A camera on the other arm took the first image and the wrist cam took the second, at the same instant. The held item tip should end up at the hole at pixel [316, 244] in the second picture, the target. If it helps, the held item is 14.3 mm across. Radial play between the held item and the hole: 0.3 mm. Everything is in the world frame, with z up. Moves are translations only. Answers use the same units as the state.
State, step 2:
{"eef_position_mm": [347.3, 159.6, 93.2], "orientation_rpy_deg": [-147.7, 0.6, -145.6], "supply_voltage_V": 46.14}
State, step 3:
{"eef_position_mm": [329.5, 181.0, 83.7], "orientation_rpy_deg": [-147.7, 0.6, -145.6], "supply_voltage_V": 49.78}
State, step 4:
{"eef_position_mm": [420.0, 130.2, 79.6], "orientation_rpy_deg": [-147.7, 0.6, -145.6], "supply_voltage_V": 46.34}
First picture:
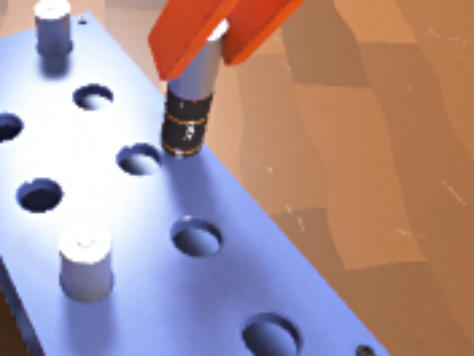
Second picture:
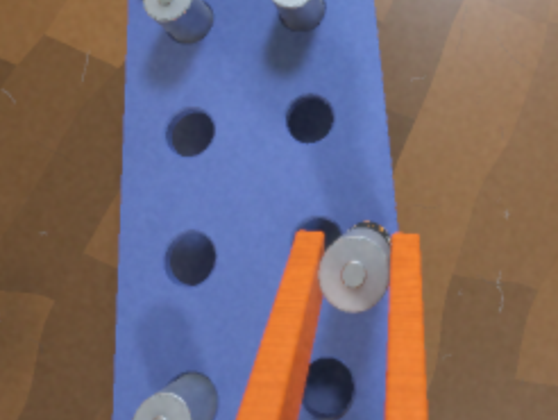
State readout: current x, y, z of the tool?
[420.0, 130.2, 79.6]

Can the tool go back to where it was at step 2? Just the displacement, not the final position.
[-72.7, 29.4, 13.6]

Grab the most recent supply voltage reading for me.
46.34 V

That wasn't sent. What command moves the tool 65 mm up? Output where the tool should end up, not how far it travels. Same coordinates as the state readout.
[420.0, 130.2, 144.6]
